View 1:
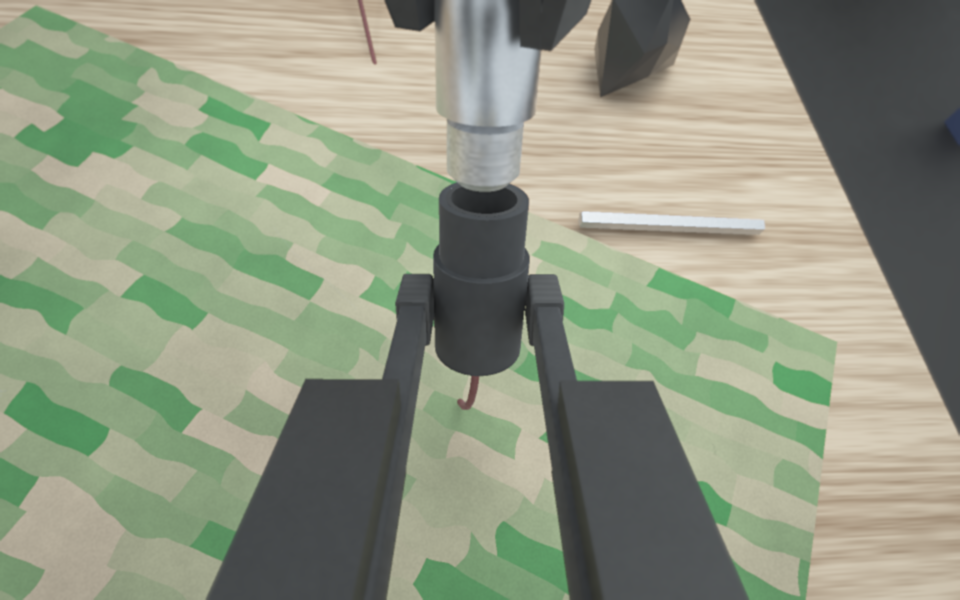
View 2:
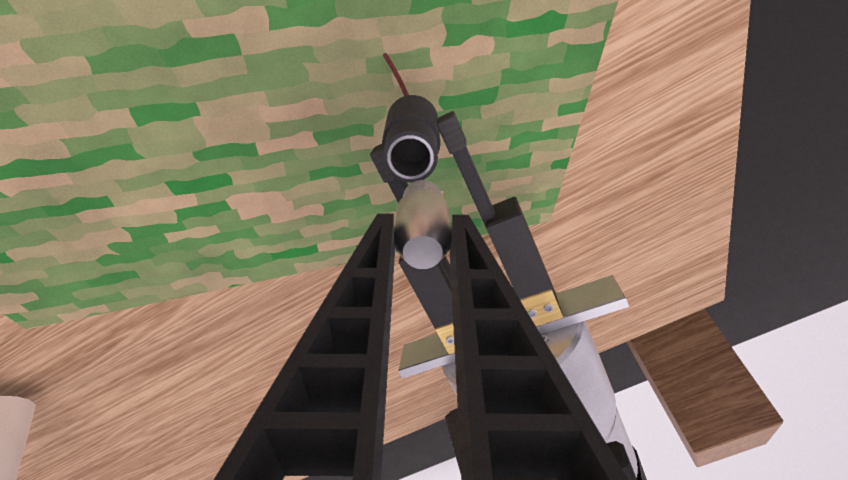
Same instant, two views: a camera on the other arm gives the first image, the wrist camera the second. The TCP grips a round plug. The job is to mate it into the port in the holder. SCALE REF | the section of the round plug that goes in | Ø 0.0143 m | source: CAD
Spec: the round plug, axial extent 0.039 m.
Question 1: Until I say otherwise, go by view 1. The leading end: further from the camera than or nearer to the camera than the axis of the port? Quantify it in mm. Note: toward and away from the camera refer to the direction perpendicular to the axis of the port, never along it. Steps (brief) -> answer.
View 1: leading end at (482, 180), port at (484, 198)
View 2: leading end at (422, 195), port at (410, 157)
Let g be the gap along the axis, d the offset away from view 1's camera, and s the offset to the right in view 1
s ≈ -0.4 mm
In view 1 it looks 3.5 mm out along the axis: 0.9 g + 0.45 d = 3.5
In view 2 it looks 13.4 mm out along the axis: 0.37 g - 0.82 d - 0.44 s = 13.4
Solving: g = 9.8 mm, d = -11.7 mm
Answer: nearer, 11.7 mm
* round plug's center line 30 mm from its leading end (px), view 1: (489, 11)
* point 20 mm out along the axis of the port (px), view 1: (488, 108)
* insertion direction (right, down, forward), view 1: [-0.04, 0.80, 0.60]
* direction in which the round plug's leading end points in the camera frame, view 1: [-0.04, 0.80, 0.60]
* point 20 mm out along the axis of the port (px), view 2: (409, 179)
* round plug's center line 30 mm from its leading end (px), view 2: (422, 237)
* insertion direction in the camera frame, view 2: [0.00, -0.53, 0.85]
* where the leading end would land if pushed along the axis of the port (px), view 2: (422, 184)
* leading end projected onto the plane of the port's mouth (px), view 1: (481, 223)
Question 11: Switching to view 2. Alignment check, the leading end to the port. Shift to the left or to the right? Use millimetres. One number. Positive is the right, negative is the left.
-4.8
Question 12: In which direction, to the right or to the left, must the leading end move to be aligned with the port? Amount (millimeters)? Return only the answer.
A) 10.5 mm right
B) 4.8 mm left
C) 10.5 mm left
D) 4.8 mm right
B
